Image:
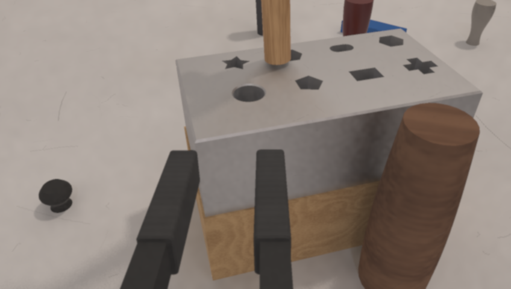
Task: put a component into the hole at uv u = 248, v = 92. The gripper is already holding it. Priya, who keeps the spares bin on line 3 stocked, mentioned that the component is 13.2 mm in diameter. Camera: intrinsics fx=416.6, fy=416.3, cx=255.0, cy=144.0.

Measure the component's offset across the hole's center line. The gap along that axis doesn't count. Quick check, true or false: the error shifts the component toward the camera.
False
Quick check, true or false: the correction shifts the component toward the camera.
True
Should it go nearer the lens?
Yes
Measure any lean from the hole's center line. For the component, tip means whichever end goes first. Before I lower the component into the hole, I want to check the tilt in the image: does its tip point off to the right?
Yes
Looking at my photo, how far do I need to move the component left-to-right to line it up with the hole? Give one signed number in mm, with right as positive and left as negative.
-13.7 mm
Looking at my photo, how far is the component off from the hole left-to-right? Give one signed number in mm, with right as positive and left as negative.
+13.7 mm
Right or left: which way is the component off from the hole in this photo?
It's off to the right.
